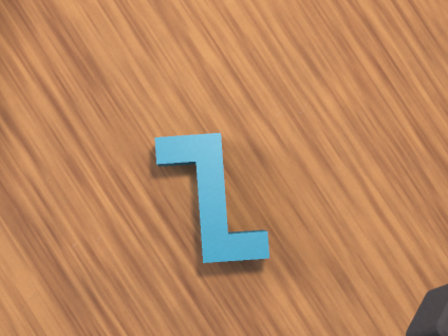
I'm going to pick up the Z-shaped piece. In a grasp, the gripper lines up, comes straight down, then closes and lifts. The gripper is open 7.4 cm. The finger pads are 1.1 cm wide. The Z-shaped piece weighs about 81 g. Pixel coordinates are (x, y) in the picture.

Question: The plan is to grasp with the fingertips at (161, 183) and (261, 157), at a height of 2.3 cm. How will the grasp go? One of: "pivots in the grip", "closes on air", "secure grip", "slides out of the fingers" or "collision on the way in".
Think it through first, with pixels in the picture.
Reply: Way in: clear.
The fingers overlap it by 1.0 cm from their tips.
Width at the pads: 2.0 cm
Once gripped, the pads press on it about 5° from head-on.
Weight: about 81 g
Center of mass: (211, 197), 2.0 cm horizontally from the middle of where it's gripped
The pads can hold that.
Answer: secure grip
